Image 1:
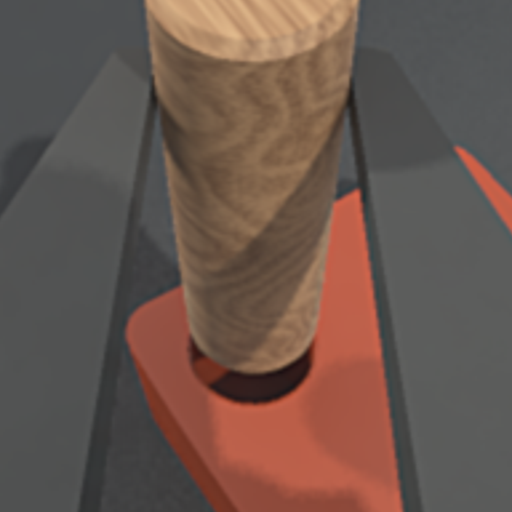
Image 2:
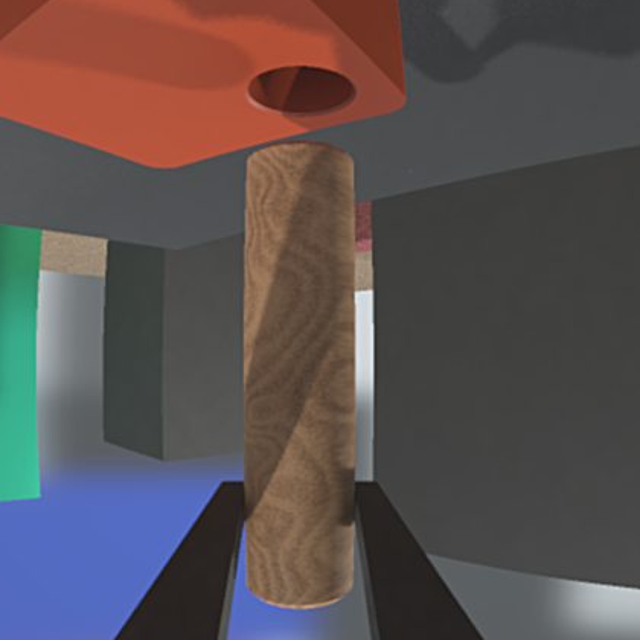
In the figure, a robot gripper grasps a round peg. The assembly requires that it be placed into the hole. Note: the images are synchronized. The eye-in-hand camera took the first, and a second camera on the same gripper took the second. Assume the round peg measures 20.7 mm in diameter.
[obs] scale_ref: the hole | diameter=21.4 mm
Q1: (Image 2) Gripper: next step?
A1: It's lined up and straight, so push it straight in.
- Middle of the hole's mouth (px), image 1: [253, 348]
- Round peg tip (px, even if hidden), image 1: [253, 317]
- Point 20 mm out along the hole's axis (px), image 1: [252, 305]
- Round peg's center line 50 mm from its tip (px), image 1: [252, 160]
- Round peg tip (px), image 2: [300, 157]
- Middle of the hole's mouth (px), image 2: [300, 93]
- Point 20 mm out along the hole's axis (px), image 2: [300, 185]
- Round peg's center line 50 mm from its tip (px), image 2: [299, 418]
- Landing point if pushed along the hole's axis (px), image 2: [300, 94]
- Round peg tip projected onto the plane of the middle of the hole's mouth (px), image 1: [253, 346]
